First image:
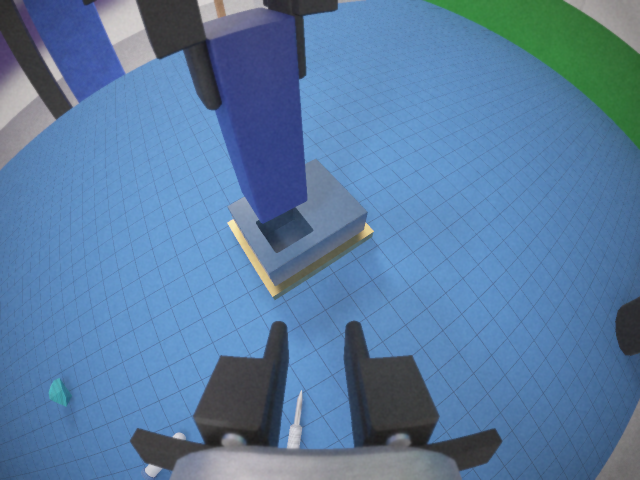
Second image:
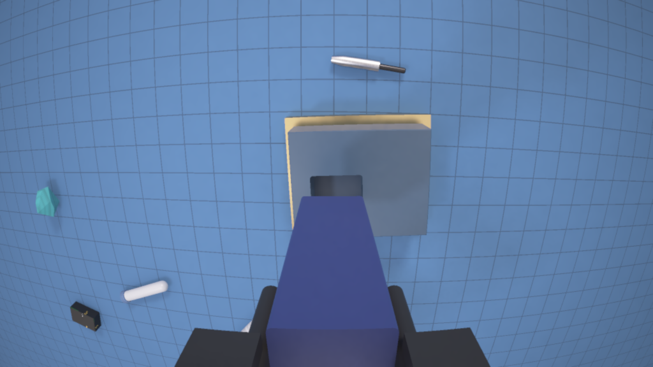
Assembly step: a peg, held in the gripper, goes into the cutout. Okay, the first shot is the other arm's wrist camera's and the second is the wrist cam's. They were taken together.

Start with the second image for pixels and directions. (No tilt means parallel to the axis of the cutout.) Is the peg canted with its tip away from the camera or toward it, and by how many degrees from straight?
Tip away from the camera, 2°
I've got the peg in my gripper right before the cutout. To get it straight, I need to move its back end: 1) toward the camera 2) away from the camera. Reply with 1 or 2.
2
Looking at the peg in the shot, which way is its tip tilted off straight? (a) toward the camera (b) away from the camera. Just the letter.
b
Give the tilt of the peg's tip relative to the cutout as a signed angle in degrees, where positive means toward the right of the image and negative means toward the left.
-2°
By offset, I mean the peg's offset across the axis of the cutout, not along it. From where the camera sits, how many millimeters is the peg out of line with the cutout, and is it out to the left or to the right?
1.5 mm, to the left
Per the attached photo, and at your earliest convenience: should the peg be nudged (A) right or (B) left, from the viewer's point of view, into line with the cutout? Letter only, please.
A
